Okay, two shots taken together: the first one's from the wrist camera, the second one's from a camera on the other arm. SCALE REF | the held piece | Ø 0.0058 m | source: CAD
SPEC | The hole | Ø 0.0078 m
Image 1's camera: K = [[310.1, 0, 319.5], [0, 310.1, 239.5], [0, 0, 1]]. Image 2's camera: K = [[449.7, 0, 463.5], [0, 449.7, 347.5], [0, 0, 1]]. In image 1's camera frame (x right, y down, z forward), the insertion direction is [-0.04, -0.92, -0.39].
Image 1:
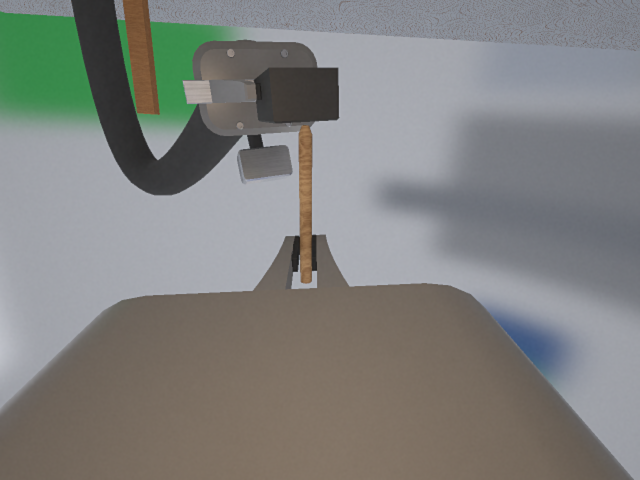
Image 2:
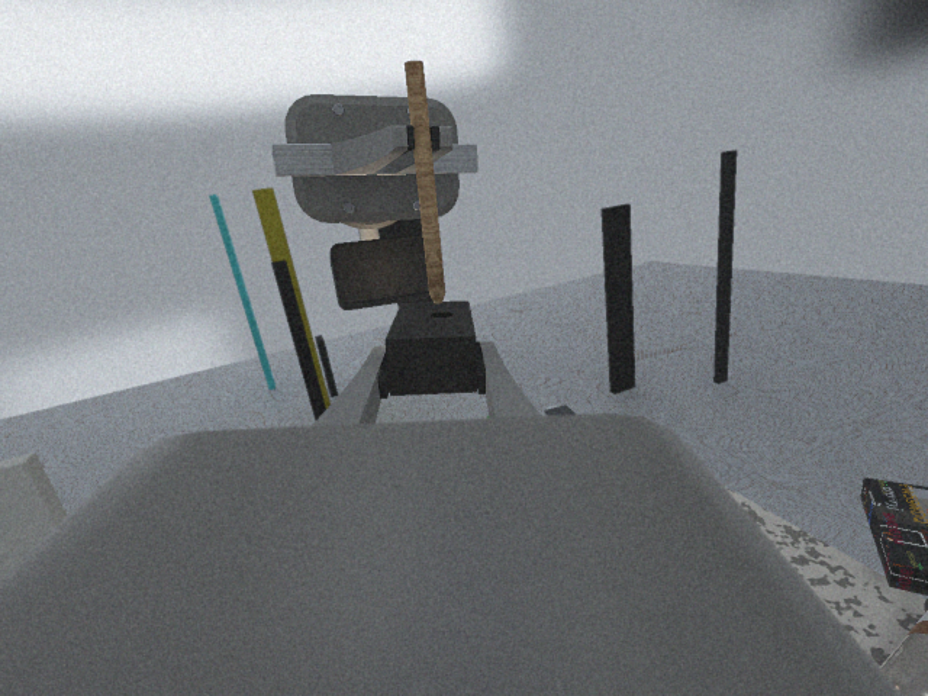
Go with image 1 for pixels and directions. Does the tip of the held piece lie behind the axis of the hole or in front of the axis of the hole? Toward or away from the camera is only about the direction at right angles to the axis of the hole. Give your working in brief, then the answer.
Leading end at (305, 125), hole at (301, 120)
Gap along the axis ≈ 1.6 mm
Pushed straight in, it lands at (305, 121)
Its miss has a component of 0.8 px toward the viewer
Scale that way ≈ 0.07 px/mm
Offset = 0.8 / 0.07 = 11.4 mm
=> In front

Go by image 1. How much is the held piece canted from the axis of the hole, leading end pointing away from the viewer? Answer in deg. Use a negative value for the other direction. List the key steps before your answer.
Leading end at (305, 125)
50 mm back along its center line: (305, 237)
If it were straight, that would be at (311, 237)
The difference has a component of 0.3 px away from the viewer
At about 0.79 px/mm, that's 0.3 / 0.79 = 0.4 mm
Its back end leans asin(0.4 / 50) = 0° that way
=> 0
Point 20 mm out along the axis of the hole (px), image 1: (304, 166)
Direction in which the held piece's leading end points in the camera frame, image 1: [0.01, -0.92, -0.39]
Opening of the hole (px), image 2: (441, 314)
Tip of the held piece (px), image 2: (438, 302)
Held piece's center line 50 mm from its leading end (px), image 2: (422, 149)
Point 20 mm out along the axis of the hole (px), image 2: (438, 253)
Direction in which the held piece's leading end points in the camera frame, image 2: [0.08, 0.94, 0.34]
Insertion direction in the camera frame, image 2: [0.03, 0.95, 0.32]
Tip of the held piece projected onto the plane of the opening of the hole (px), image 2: (438, 307)

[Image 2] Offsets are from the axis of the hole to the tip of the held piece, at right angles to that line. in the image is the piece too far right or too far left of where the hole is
too far left

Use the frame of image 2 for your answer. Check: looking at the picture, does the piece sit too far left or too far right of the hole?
Too far left
